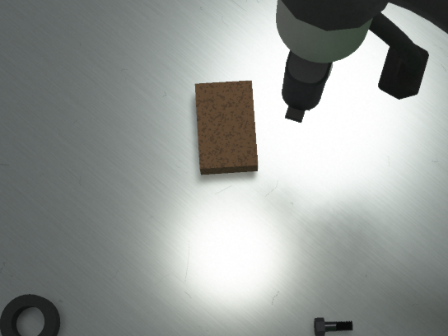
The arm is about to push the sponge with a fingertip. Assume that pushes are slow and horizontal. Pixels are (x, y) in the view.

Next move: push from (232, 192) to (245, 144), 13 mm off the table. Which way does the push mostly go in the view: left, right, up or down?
up

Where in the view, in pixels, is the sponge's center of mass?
(226, 127)

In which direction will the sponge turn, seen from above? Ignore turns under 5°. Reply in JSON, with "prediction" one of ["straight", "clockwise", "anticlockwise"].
{"prediction": "anticlockwise"}
